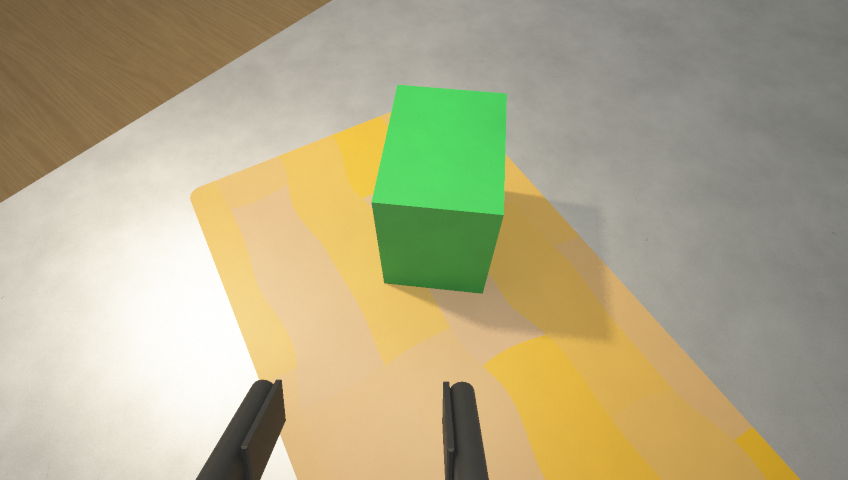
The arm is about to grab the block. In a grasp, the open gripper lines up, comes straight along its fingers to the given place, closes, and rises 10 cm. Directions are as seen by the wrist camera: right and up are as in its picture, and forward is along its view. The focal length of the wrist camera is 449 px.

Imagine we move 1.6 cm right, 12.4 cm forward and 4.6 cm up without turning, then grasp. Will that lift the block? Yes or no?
No

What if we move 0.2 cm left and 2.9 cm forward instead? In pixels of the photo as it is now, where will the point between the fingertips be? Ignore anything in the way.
(369, 372)

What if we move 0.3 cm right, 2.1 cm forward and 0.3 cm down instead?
(380, 388)

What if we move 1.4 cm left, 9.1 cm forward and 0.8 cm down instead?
(360, 353)

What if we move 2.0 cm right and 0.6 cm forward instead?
(430, 394)
